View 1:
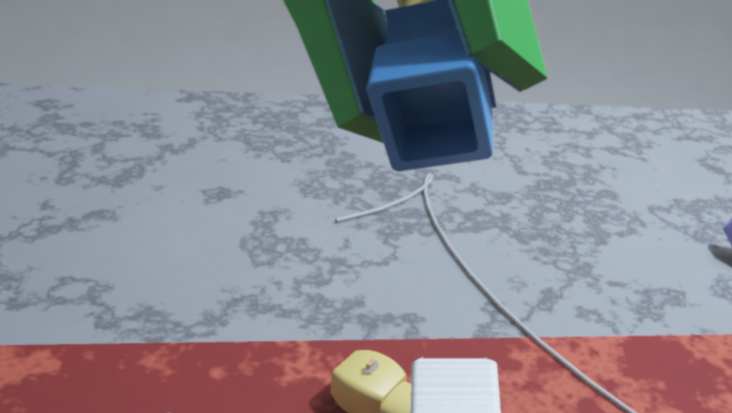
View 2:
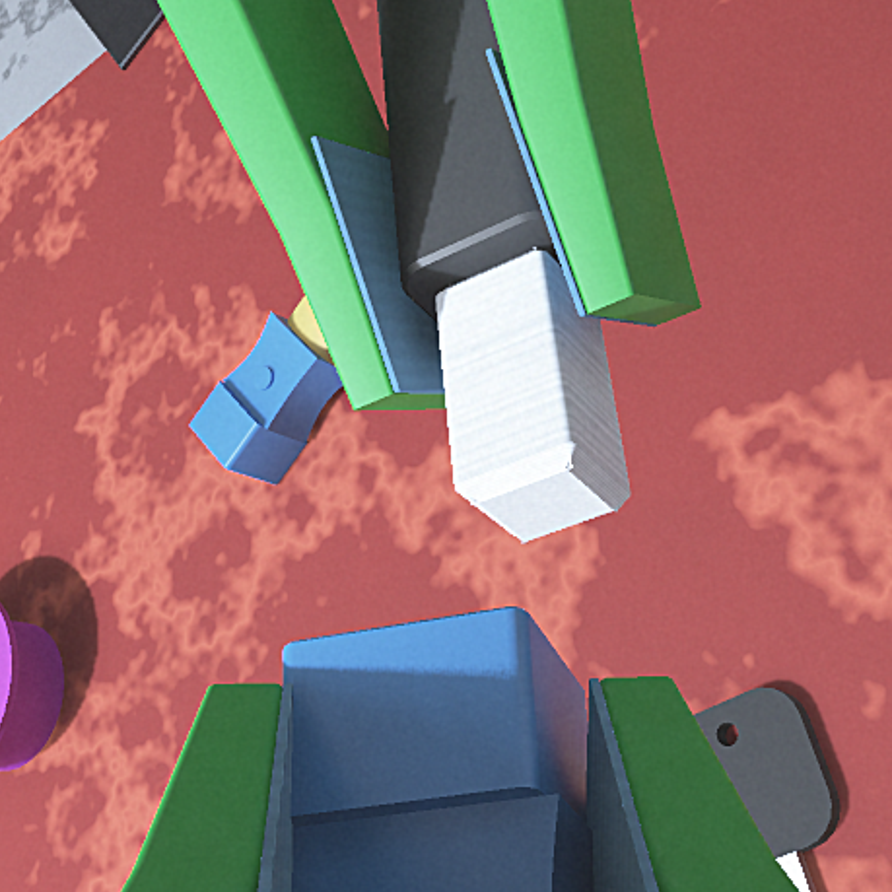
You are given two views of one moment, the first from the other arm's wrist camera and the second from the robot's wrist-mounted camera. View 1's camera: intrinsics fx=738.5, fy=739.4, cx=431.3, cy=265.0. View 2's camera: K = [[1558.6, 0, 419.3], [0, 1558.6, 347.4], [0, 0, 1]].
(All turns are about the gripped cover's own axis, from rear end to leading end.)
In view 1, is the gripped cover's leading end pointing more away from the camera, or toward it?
toward
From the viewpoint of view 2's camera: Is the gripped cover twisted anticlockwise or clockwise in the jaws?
anticlockwise
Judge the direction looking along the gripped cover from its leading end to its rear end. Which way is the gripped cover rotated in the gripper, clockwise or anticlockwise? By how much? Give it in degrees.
20 degrees clockwise
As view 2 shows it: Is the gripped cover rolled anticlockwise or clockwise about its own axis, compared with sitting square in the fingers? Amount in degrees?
20 degrees anticlockwise
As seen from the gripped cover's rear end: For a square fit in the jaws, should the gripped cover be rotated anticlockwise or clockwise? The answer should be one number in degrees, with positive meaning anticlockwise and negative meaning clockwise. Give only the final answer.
-20
